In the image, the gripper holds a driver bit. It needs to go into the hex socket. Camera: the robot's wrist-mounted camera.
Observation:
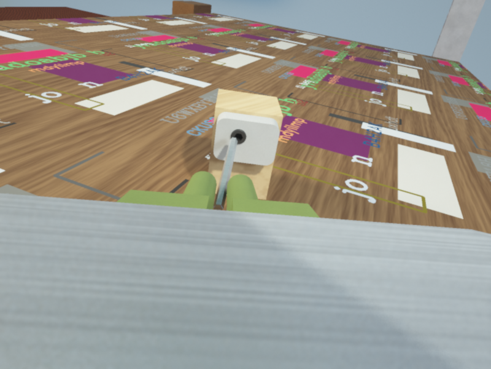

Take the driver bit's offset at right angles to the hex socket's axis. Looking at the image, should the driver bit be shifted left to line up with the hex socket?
No
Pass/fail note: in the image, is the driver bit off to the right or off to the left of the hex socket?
Off to the left
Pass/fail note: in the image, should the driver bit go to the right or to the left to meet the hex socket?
To the right
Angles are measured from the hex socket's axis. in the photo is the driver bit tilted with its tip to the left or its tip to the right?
right
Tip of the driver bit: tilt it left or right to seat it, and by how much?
Left by 5°
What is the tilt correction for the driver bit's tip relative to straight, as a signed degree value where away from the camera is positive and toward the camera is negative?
+3°
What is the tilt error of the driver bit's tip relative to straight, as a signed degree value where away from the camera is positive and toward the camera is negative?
-3°
